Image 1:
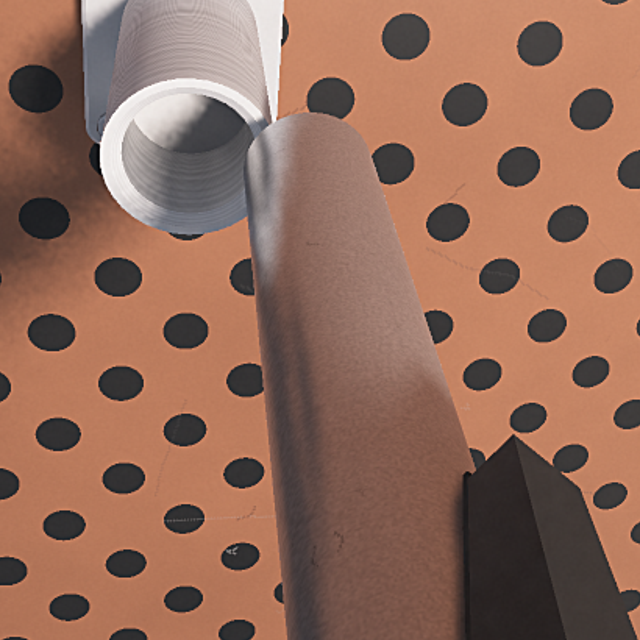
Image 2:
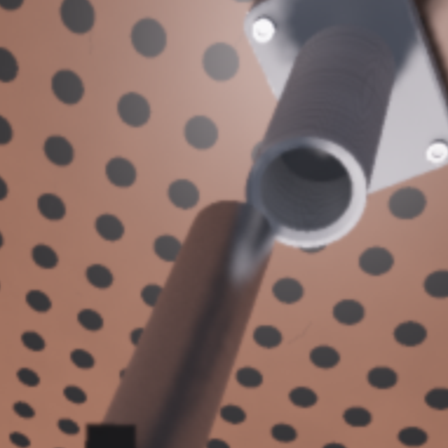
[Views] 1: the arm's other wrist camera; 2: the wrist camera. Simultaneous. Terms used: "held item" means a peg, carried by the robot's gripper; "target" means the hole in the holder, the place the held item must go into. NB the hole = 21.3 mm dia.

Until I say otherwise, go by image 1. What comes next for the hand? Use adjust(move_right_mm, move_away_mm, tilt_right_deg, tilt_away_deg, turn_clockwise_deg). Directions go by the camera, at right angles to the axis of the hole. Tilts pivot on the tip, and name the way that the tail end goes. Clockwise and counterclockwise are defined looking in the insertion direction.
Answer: adjust(-18.3, -1.4, 0, 0, 0)
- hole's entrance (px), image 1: [190, 159]
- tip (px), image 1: [308, 171]
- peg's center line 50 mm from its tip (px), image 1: [348, 359]
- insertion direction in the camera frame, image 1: [-0.20, -0.49, 0.85]
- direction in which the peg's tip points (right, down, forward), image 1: [-0.20, -0.49, 0.85]
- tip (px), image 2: [231, 238]
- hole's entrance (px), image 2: [304, 194]
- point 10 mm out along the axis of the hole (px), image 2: [296, 218]
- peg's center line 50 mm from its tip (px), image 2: [176, 376]
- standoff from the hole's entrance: 5 mm
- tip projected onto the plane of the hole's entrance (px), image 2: [236, 226]
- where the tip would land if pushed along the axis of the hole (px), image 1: [305, 157]
